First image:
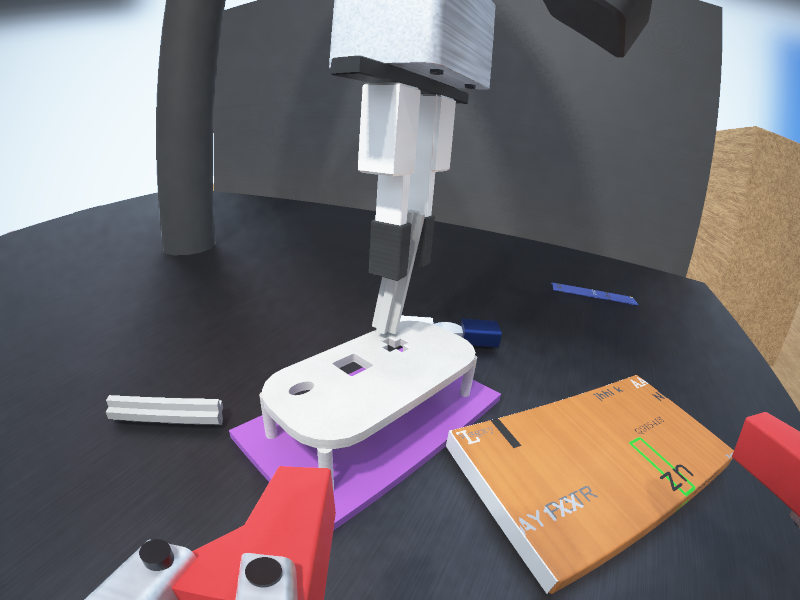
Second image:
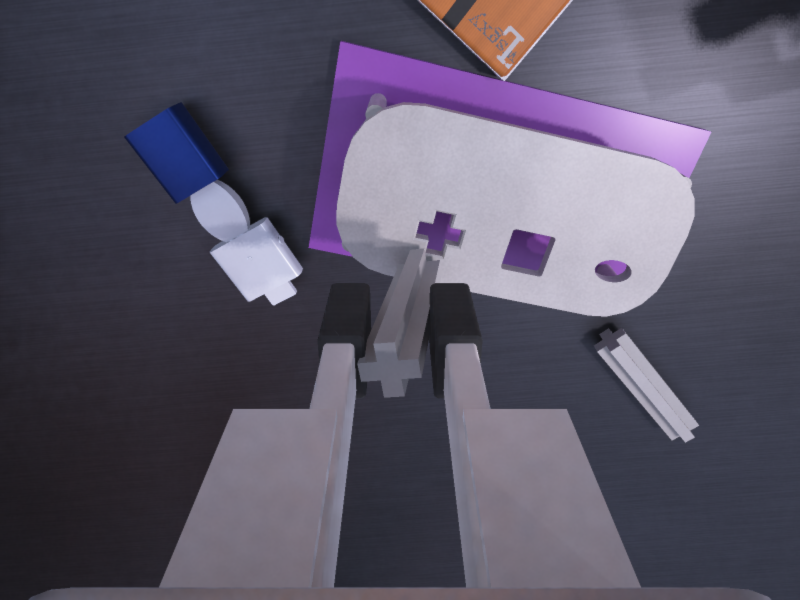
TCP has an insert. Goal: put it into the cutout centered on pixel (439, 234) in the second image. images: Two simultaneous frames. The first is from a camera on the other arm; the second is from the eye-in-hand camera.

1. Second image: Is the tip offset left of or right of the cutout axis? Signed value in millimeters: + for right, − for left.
-6.5
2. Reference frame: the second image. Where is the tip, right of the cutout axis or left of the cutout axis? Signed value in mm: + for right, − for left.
-6.5
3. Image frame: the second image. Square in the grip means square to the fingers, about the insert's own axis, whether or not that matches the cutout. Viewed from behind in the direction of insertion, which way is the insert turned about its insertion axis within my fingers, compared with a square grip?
Anticlockwise
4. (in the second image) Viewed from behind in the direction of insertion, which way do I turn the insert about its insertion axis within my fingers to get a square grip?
Clockwise
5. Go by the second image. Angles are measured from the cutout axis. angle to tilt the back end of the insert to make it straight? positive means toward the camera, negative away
-5.9°
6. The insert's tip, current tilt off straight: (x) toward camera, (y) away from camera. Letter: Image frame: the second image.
y
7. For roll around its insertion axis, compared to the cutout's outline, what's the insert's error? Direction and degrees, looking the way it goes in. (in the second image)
Counterclockwise 22.1°
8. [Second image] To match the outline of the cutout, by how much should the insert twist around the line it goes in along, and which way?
Clockwise, 22.1°.
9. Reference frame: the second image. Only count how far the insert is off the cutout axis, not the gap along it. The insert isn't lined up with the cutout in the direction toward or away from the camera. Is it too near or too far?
Too far
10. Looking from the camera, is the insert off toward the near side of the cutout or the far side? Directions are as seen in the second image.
Far side
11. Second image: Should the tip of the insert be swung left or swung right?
It should be swung left.
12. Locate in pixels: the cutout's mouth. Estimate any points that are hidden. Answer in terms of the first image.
(395, 344)
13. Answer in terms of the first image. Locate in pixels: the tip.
(384, 328)
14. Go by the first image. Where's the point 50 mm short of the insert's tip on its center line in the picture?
(408, 224)
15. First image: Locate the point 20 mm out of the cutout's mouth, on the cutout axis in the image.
(398, 304)
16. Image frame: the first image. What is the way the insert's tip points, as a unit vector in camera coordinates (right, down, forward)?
[-0.21, 0.92, 0.33]
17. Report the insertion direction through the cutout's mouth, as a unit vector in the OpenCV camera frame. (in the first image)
[-0.07, 0.91, 0.41]
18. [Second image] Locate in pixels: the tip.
(420, 268)
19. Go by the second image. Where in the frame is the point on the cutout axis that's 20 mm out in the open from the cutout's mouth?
(444, 264)
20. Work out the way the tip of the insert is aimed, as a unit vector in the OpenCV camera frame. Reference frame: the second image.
[0.14, -0.39, 0.91]
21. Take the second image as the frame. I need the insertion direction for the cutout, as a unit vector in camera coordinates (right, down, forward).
[0.00, -0.47, 0.88]
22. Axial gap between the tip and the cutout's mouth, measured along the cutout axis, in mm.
2.5 mm
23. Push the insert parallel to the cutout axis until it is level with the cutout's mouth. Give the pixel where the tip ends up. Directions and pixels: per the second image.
(420, 265)
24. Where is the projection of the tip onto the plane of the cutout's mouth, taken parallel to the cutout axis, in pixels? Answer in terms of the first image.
(384, 333)
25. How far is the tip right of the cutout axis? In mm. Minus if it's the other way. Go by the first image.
-5.5
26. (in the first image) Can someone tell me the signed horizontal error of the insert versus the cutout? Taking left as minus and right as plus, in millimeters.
-5.5 mm
